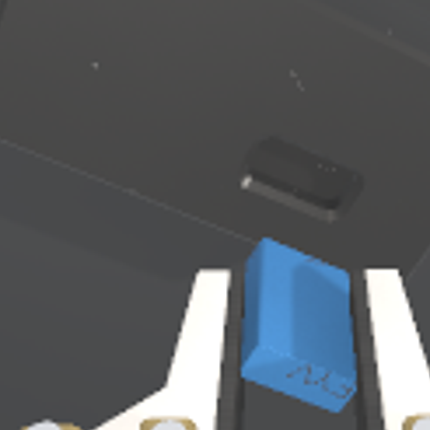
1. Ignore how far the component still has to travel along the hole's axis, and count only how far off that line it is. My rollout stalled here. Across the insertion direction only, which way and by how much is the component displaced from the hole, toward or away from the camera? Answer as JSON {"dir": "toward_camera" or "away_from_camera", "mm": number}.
{"dir": "away_from_camera", "mm": 4.9}

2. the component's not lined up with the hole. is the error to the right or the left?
to the left

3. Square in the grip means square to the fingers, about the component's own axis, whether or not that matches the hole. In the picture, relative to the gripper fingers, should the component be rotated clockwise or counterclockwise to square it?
It should be rotated counterclockwise.
